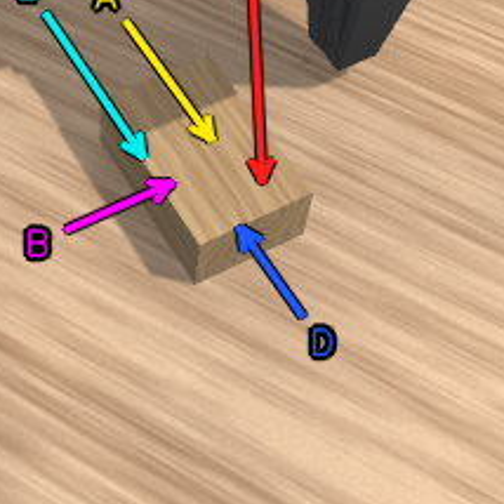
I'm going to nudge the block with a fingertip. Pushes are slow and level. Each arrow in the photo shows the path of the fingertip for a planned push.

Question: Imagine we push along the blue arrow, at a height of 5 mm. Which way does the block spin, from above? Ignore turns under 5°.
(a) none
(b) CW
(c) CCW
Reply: a
